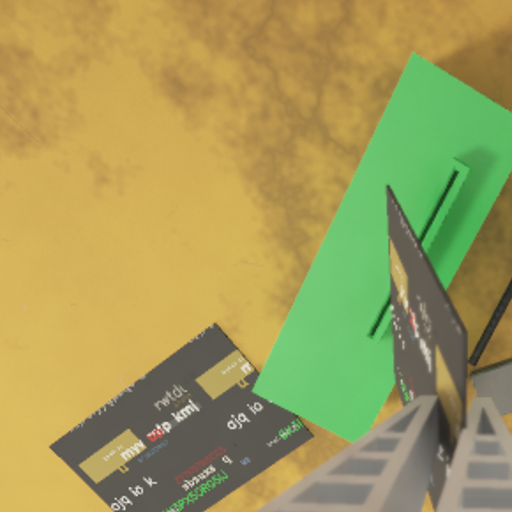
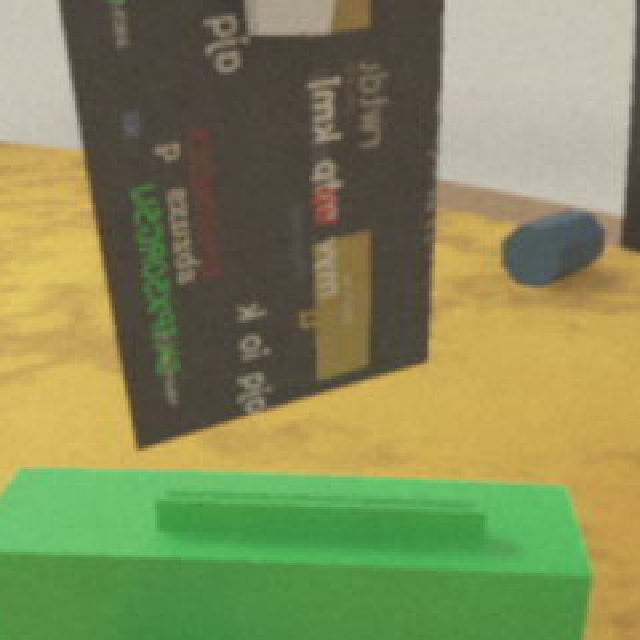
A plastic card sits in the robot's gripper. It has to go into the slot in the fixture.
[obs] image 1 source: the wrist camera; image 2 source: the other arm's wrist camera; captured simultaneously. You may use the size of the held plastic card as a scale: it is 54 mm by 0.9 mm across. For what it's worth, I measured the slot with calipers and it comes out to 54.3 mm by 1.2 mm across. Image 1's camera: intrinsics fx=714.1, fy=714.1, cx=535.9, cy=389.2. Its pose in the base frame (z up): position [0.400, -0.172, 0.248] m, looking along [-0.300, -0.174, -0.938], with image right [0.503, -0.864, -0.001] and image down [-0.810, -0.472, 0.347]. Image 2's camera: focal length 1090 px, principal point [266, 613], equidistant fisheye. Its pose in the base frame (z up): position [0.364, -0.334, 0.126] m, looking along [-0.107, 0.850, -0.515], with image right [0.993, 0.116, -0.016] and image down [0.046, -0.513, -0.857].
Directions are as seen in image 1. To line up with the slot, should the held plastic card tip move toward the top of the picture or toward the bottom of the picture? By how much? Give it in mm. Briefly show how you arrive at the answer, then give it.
Tip at [391, 287], slot at [412, 256]
Gap along the axis ≈ 17.7 mm
Pushed straight in, it lands at [403, 274]
Its miss has a component of 17.8 px toward the bottom of the picture
Scale that way ≈ 3.5 px/mm
Offset = 17.8 / 3.5 = 5.1 mm
=> up, 5.1 mm
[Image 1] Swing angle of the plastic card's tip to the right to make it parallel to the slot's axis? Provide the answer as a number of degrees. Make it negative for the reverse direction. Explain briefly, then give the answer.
Tip at [391, 287]
50 mm back along its center line: [425, 377]
If it were straight, that would be at [343, 341]
The difference has a component of 75.2 px to the right
At about 4.94 px/mm, that's 75.2 / 4.94 = 15.2 mm
Its tail end leans asin(15.2 / 50) = 18° that way, so its tip points to the left
=> 18
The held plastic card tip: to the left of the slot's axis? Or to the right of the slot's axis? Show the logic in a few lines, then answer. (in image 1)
Tip at [391, 287], slot at [412, 256]
Gap along the axis ≈ 17.7 mm
Pushed straight in, it lands at [403, 274]
Its miss has a component of 9.6 px to the left
Scale that way ≈ 3.5 px/mm
Offset = 9.6 / 3.5 = 2.7 mm
=> left
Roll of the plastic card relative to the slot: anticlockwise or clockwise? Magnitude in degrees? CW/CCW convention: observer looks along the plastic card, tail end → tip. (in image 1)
anticlockwise, 28°
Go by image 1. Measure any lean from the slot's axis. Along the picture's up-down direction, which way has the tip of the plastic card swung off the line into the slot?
Upward
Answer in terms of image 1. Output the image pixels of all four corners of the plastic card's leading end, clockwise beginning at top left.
[385, 190], [389, 190], [397, 372], [394, 373]
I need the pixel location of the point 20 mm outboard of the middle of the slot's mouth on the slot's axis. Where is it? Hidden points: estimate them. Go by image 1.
[399, 270]
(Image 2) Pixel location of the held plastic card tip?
[287, 403]
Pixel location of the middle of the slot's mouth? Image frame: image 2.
[320, 498]
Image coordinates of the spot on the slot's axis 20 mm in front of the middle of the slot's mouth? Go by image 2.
[321, 391]
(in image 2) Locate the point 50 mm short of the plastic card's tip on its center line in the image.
[272, 140]
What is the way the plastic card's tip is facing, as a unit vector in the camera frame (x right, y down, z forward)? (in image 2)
[0.05, 0.62, 0.78]
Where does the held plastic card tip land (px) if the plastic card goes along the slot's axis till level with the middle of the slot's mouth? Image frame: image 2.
[287, 497]
